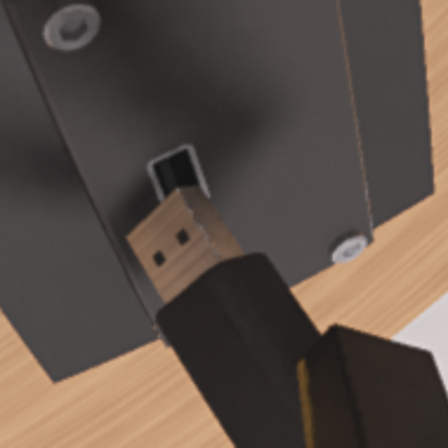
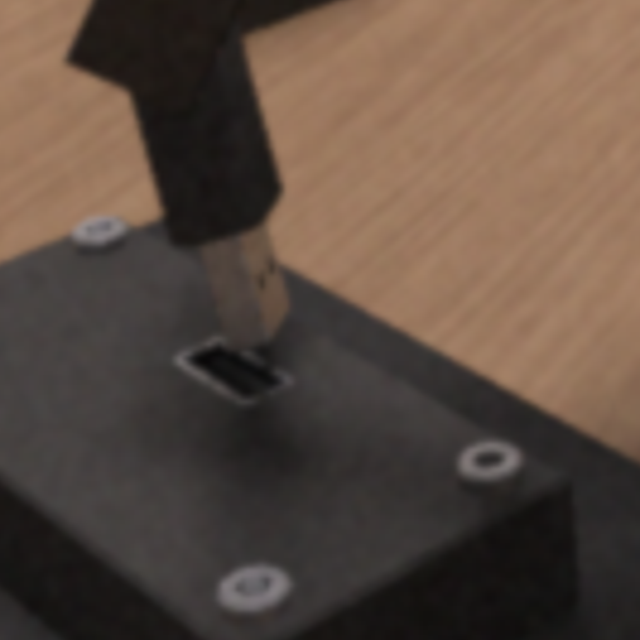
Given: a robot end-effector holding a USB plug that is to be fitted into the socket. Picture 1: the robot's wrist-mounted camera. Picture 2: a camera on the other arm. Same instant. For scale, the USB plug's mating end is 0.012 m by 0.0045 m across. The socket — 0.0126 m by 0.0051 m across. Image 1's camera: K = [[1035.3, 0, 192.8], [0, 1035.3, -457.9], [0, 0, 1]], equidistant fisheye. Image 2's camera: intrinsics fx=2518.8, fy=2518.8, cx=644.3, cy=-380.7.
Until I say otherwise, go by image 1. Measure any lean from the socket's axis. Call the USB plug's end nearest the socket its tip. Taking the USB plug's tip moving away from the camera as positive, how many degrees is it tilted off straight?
-15.8°
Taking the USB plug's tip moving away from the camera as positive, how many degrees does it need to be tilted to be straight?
15.8°
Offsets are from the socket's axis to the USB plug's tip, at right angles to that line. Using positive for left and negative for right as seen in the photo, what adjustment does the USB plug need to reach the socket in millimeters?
-3.9 mm
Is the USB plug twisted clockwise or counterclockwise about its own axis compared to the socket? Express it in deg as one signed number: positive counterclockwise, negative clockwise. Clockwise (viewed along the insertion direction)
-43.2
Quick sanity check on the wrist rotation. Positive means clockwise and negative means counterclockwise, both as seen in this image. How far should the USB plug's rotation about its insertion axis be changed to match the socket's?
-43.2°
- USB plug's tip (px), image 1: [162, 210]
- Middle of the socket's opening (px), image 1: [179, 182]
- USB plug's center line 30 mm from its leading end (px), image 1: [284, 400]
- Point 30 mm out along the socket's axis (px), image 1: [292, 350]
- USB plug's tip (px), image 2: [260, 330]
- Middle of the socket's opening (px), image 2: [233, 370]
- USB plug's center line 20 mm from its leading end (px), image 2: [209, 148]
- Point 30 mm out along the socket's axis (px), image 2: [204, 104]
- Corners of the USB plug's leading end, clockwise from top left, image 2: [250, 316], [290, 306], [269, 344], [227, 355]
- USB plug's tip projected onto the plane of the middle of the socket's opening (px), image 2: [262, 355]
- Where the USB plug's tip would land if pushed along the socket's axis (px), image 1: [152, 195]
